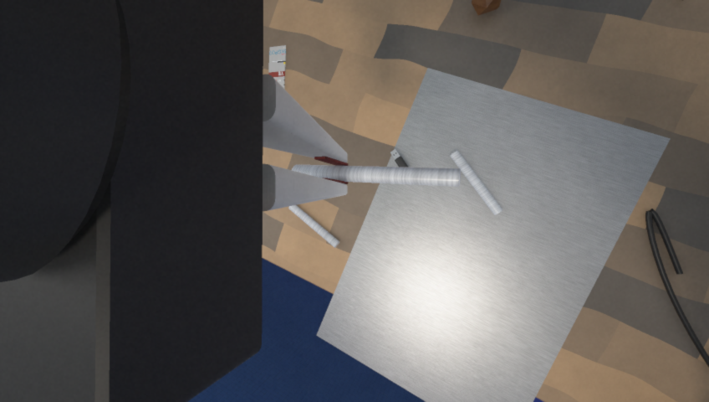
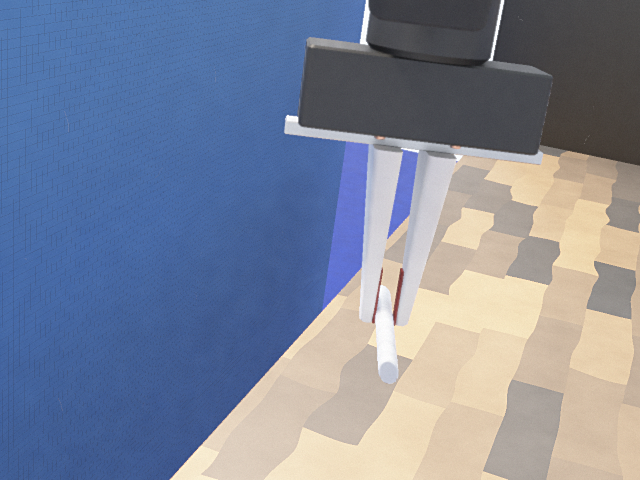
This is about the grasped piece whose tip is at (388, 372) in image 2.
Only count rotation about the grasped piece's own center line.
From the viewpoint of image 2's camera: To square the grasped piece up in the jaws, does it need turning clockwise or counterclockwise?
Clockwise
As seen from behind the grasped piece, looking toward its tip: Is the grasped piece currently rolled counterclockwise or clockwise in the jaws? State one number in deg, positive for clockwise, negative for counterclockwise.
+21
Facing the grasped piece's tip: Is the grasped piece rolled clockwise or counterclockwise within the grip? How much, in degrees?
Counterclockwise, 21°
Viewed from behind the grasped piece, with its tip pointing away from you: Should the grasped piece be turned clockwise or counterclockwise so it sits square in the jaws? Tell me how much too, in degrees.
Counterclockwise, 21°
